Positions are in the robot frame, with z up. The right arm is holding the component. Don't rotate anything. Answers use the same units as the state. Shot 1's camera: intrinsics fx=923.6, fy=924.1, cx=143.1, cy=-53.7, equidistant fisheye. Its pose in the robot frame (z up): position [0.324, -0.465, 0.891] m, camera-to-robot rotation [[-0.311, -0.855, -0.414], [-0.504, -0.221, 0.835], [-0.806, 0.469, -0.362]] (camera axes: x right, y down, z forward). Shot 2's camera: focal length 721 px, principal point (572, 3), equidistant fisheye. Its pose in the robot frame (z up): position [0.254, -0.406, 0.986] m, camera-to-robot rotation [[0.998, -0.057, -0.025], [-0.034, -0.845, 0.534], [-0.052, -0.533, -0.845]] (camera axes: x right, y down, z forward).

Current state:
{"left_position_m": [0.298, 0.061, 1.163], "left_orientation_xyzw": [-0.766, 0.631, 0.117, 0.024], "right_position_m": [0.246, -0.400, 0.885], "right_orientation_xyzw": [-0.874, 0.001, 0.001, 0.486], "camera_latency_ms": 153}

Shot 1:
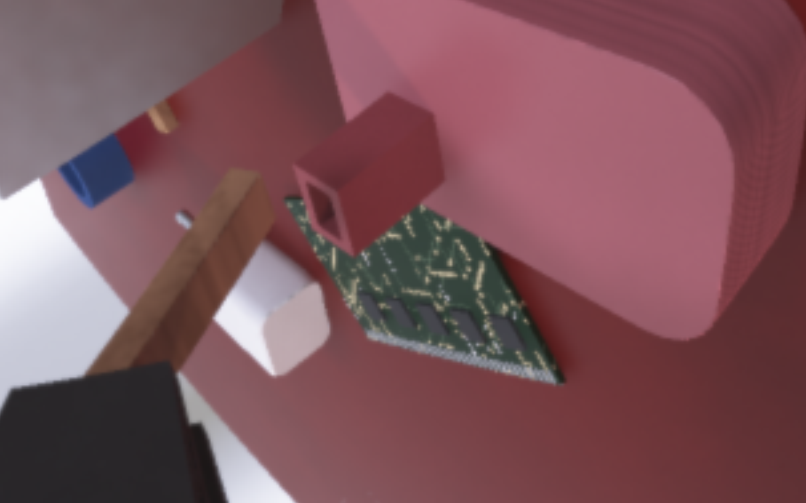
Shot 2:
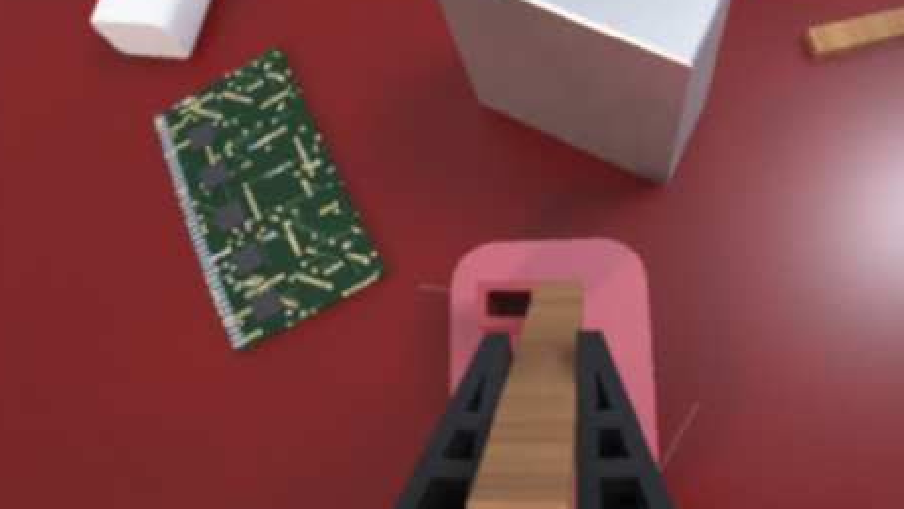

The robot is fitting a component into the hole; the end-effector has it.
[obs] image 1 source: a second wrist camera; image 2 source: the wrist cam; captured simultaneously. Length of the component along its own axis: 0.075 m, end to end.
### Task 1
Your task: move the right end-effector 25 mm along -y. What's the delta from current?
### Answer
[0.000, -0.025, 0.000]
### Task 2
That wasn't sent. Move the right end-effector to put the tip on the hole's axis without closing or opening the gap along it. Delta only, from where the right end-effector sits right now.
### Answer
[-0.011, 0.000, 0.000]
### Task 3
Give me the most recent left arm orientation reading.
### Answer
[-0.766, 0.631, 0.117, 0.024]
